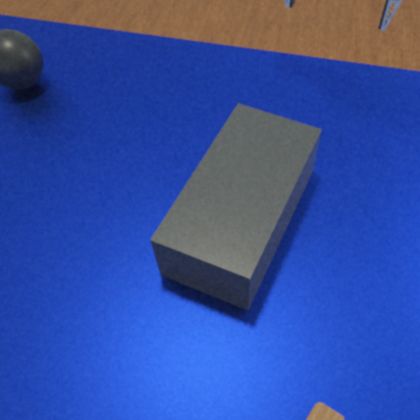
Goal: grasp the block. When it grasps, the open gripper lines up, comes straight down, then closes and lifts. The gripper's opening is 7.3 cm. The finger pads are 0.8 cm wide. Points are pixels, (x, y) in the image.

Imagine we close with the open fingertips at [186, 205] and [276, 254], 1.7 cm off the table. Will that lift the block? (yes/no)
yes
